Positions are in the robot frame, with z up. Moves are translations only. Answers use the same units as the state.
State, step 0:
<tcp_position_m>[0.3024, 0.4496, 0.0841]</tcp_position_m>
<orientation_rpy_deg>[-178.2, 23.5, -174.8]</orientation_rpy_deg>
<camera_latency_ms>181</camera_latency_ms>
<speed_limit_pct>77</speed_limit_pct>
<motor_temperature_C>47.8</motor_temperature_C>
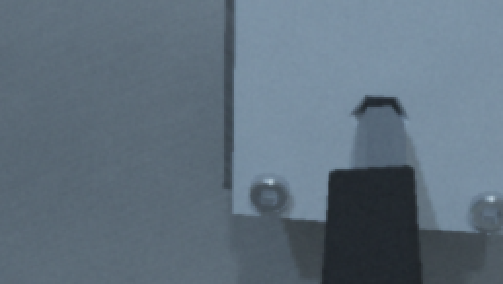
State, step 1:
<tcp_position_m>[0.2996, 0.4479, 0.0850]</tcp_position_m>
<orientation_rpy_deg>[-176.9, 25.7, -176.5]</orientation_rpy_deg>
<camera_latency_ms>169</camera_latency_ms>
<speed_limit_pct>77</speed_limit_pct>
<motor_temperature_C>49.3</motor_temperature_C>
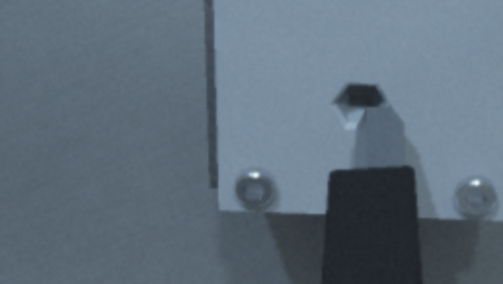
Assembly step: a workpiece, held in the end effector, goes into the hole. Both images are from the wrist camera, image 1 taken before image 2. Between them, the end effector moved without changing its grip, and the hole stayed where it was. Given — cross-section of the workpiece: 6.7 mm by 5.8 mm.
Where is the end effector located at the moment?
[0.2996, 0.4479, 0.0850]
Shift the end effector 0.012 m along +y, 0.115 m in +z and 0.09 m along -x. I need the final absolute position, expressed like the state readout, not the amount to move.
[0.2096, 0.4599, 0.2000]
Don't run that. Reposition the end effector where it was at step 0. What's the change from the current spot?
[0.0028, 0.0017, -0.0009]
